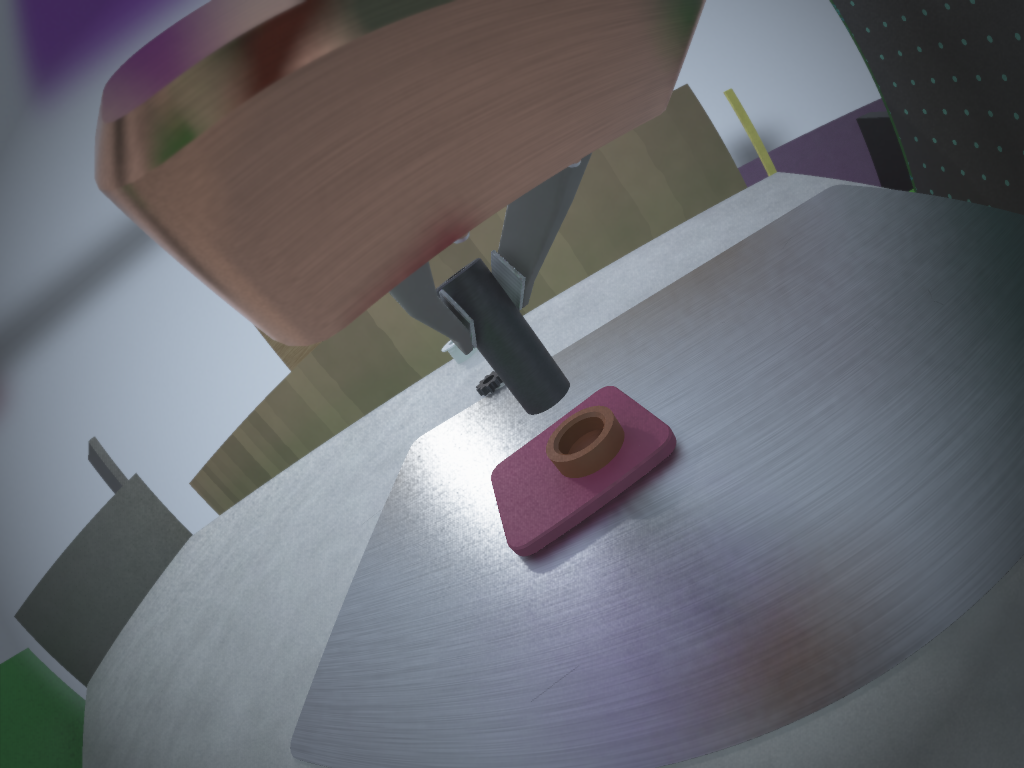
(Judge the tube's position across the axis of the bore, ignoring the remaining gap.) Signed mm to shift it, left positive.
-1.9 mm
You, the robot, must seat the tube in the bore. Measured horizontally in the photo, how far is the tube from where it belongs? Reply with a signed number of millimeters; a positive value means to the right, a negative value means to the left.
-1.9 mm
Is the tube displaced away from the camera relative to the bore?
Yes
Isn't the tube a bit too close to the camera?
No
